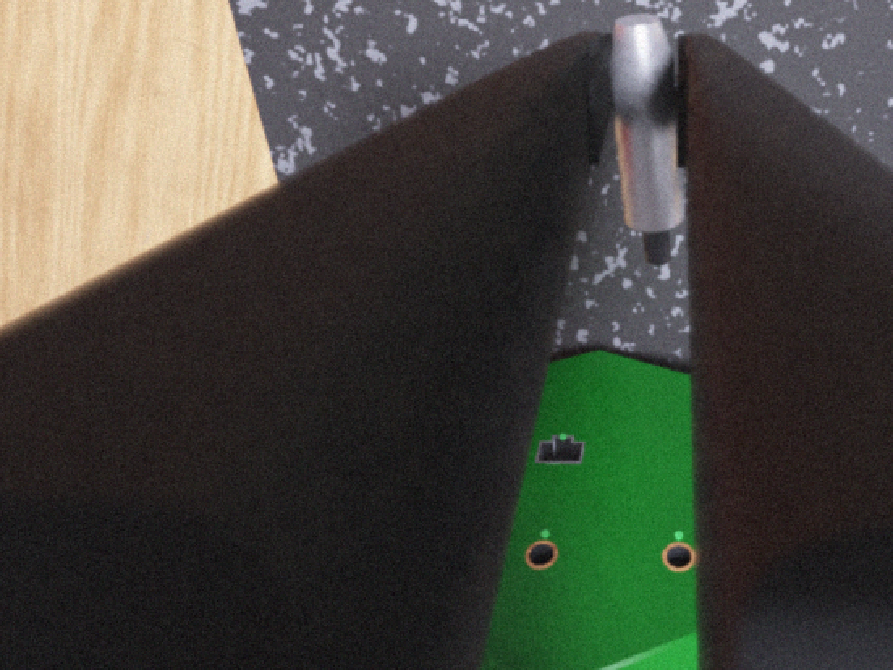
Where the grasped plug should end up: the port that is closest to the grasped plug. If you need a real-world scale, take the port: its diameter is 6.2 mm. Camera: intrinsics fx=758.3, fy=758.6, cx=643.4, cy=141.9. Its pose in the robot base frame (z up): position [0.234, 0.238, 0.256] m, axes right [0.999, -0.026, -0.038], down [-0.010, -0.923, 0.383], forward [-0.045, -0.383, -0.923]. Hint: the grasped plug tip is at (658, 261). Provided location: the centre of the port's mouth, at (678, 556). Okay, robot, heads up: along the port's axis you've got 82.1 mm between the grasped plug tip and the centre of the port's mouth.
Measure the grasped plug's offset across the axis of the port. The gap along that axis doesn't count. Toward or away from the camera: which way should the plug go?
Toward the camera
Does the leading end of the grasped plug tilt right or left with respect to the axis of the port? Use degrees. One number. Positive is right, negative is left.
3
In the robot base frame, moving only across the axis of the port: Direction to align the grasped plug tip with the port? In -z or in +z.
+z
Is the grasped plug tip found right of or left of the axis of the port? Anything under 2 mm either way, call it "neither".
Left
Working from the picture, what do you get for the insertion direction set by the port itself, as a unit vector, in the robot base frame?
[0.00, -1.00, 0.00]
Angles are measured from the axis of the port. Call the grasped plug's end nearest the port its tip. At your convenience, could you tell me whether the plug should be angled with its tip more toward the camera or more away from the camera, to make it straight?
Toward
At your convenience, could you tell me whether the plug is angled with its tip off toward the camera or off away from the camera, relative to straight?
Away
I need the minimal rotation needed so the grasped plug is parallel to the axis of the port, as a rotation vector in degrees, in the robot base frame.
[-3, 0, -3]
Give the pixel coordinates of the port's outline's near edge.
(679, 568)
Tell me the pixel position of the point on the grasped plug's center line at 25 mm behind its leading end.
(648, 154)
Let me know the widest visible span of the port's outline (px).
25
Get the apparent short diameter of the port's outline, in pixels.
22
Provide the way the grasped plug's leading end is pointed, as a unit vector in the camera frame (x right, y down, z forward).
[0.08, 0.90, 0.42]
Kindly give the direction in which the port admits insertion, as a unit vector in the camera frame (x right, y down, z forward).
[0.03, 0.92, 0.38]
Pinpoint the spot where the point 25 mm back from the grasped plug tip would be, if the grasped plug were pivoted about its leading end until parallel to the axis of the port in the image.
(656, 151)
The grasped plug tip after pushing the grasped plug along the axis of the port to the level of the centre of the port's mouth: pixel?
(664, 545)
